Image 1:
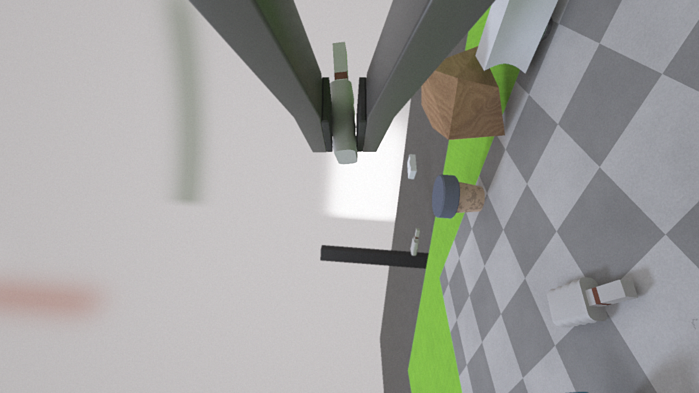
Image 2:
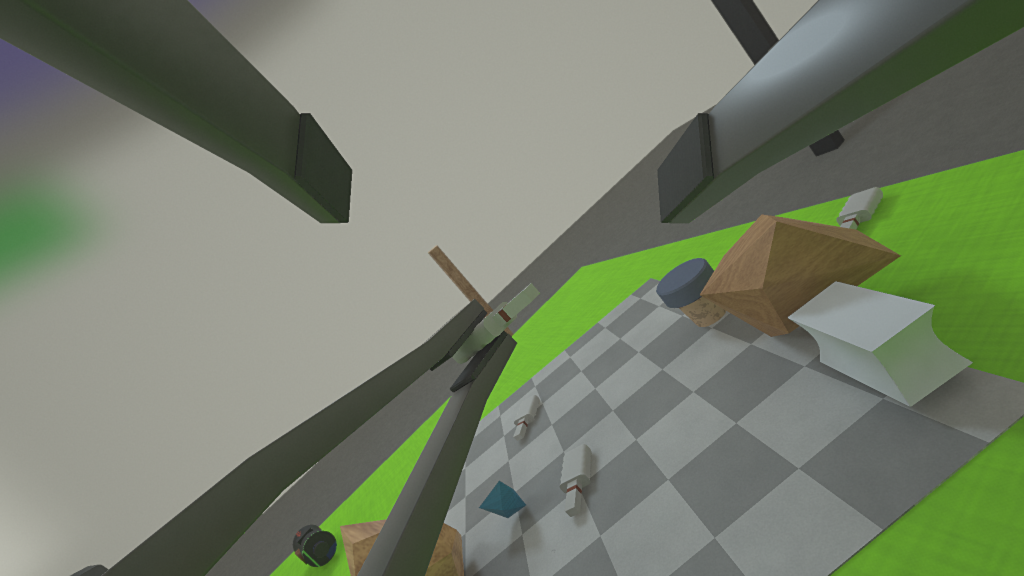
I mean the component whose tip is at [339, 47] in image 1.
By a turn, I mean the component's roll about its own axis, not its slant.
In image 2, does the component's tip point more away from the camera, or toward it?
toward
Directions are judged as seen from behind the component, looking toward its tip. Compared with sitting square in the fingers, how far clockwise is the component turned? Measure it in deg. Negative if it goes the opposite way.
-6
